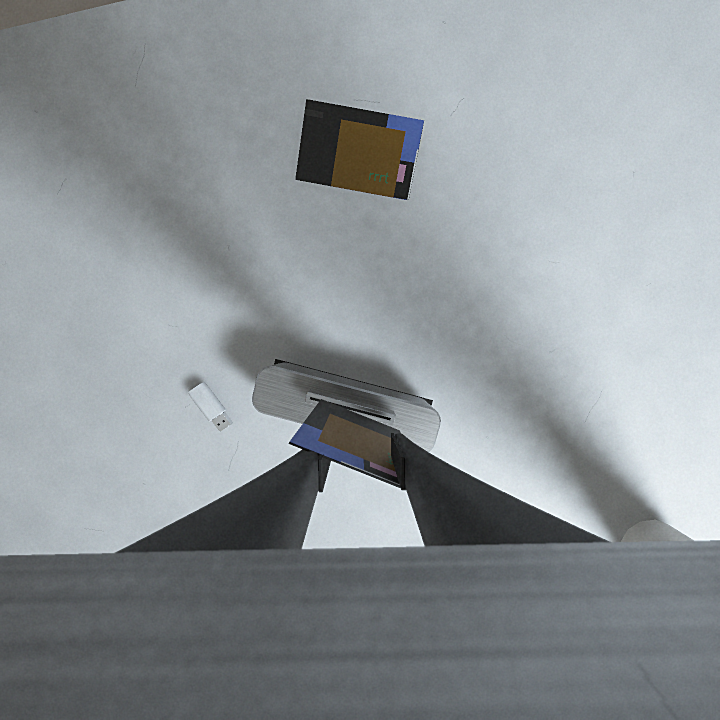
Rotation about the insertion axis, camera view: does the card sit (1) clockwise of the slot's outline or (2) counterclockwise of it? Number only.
1
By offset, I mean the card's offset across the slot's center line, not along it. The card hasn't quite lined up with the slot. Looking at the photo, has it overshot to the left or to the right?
It has overshot to the right.
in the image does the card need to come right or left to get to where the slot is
left
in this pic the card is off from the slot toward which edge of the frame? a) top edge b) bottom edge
b
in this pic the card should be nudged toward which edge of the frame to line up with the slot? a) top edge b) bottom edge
a
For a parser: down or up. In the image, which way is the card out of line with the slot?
down
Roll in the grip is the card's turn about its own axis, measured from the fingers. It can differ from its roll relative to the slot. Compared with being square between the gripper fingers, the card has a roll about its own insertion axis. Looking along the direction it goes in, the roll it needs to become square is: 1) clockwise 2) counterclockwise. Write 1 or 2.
2
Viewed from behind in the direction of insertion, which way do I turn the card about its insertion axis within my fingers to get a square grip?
Anticlockwise
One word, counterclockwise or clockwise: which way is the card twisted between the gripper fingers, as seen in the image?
clockwise
